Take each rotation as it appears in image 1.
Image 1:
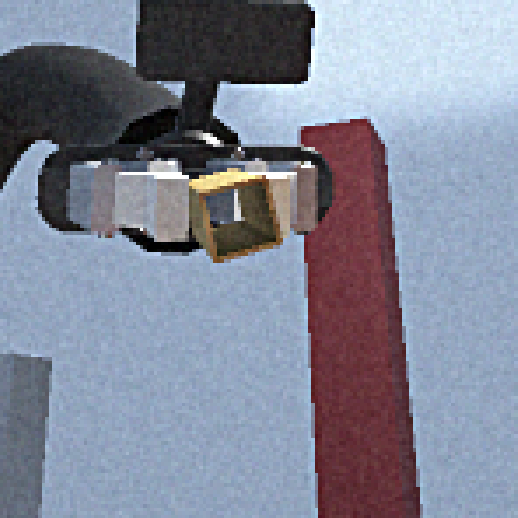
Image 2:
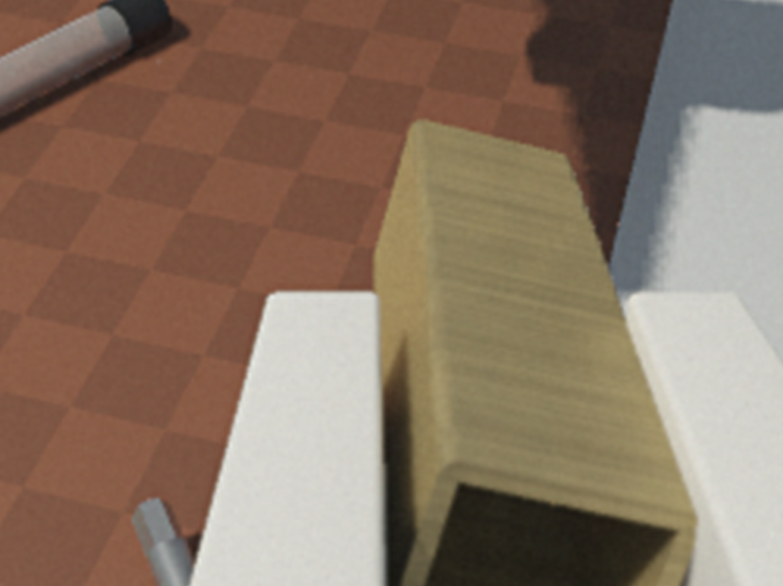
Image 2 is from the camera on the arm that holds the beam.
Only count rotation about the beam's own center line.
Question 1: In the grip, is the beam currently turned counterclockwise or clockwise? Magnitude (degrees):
Counterclockwise, 14°
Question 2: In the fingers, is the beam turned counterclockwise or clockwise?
Counterclockwise
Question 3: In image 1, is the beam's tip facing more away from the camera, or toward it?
Toward
